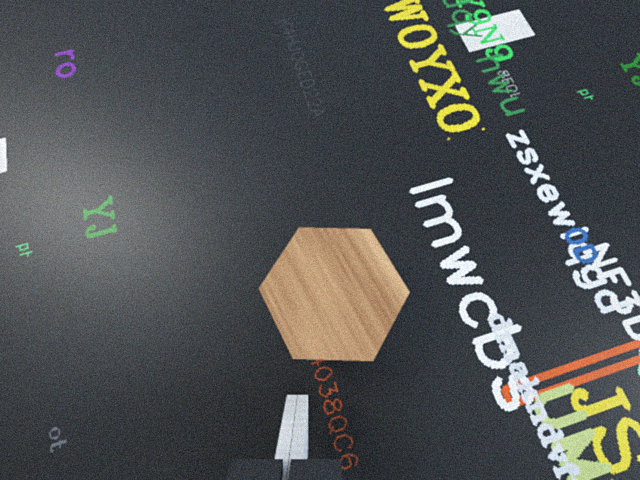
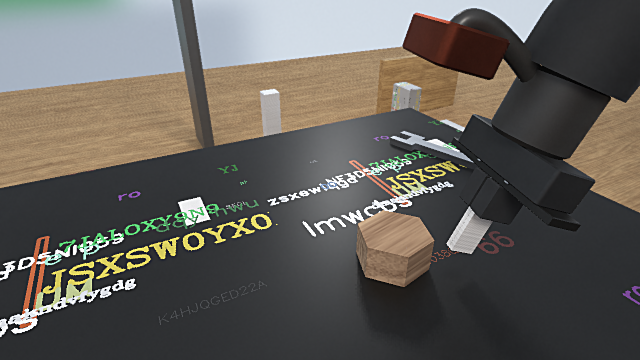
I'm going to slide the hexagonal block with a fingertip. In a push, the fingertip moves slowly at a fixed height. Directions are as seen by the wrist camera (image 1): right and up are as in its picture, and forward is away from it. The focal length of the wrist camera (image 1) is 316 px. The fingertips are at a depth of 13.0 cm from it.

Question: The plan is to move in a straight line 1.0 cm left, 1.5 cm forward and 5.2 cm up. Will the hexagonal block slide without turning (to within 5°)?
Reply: No

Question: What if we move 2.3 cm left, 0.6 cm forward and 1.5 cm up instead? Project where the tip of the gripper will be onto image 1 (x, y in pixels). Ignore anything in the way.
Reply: (244, 372)
